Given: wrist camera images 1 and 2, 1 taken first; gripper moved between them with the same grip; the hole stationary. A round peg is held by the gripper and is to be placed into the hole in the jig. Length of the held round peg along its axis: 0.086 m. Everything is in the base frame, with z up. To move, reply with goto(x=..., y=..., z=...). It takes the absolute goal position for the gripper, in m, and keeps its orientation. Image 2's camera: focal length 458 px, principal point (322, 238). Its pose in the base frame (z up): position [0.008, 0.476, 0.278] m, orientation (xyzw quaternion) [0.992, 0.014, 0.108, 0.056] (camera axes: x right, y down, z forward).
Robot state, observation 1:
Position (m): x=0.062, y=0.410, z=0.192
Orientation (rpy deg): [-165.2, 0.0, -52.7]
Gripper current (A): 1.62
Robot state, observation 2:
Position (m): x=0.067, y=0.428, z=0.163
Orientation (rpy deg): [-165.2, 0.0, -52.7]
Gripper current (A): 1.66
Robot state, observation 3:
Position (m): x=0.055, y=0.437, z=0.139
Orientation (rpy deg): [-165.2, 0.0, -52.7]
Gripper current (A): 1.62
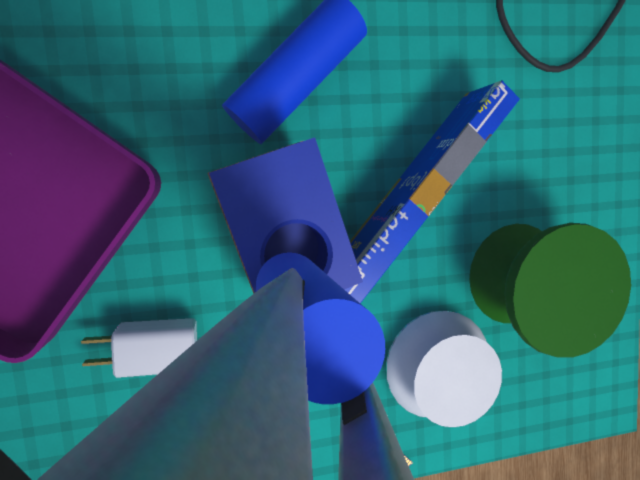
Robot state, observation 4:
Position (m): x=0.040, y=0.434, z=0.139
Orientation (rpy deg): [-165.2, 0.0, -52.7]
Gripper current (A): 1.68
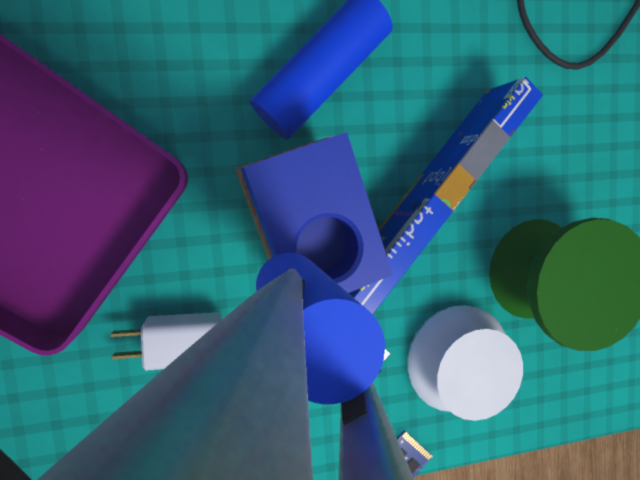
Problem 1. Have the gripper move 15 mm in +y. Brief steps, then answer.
Now at x=0.040, y=0.434, z=0.139
Move by x=0.000, y=0.015, z=0.000
x: 0.040 + 0.000 = 0.040
y: 0.434 + 0.015 = 0.449
z: 0.139 + 0.000 = 0.139
Answer: goto(x=0.040, y=0.449, z=0.139)
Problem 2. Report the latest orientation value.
[-165.2, 0.0, -52.7]
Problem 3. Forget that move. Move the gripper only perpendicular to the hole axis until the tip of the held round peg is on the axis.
goto(x=0.059, y=0.450, z=0.139)
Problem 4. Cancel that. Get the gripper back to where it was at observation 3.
goto(x=0.055, y=0.437, z=0.139)
